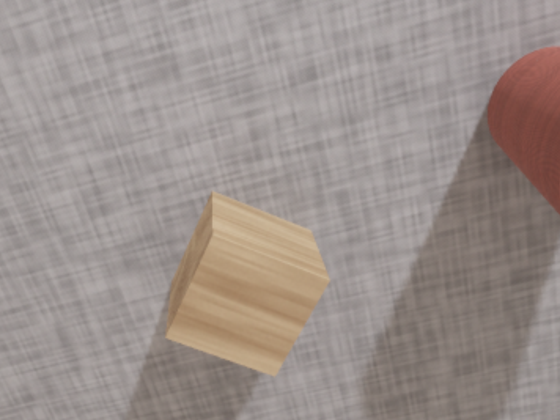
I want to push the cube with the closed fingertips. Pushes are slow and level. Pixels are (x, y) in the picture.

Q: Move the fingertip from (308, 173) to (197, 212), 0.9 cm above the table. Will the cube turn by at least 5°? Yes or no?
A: Yes

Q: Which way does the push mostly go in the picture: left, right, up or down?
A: left
